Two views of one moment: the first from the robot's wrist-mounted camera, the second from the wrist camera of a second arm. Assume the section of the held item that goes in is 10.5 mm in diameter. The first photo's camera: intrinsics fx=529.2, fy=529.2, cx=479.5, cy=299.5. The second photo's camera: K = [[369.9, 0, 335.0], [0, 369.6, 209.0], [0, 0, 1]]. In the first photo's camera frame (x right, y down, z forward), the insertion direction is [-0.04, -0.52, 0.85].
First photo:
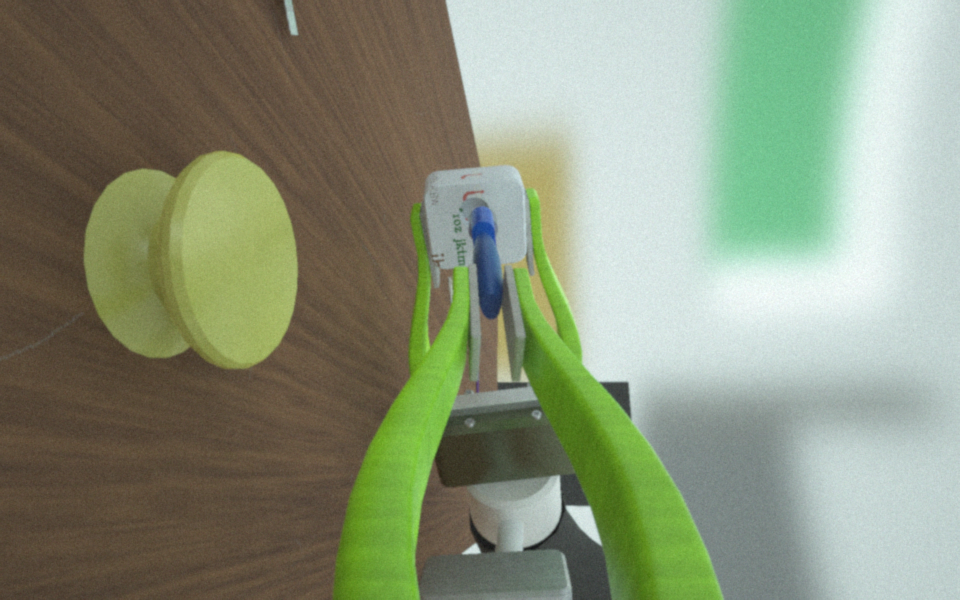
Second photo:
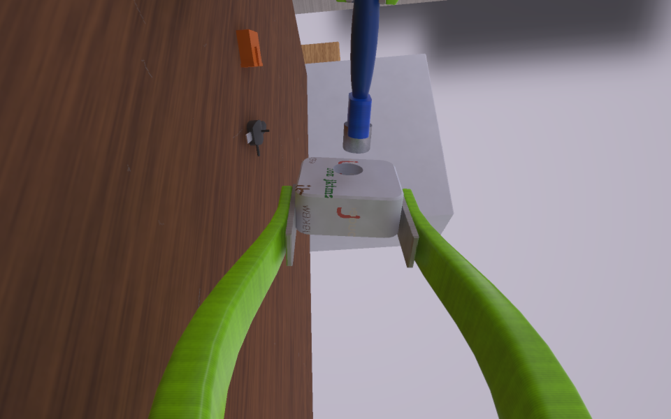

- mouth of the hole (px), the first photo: [474, 212]
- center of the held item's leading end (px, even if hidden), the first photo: [482, 219]
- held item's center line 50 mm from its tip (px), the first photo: [488, 288]
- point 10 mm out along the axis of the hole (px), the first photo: [475, 222]
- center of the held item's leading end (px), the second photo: [356, 148]
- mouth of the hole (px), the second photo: [347, 169]
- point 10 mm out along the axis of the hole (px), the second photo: [349, 144]
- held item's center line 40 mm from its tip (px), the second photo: [364, 33]
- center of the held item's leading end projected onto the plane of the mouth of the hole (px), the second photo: [354, 169]
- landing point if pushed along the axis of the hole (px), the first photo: [481, 210]
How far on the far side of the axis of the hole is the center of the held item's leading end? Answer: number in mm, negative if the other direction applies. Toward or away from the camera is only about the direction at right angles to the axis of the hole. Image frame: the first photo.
-0.3
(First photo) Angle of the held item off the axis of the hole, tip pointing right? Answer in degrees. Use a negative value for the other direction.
0.2
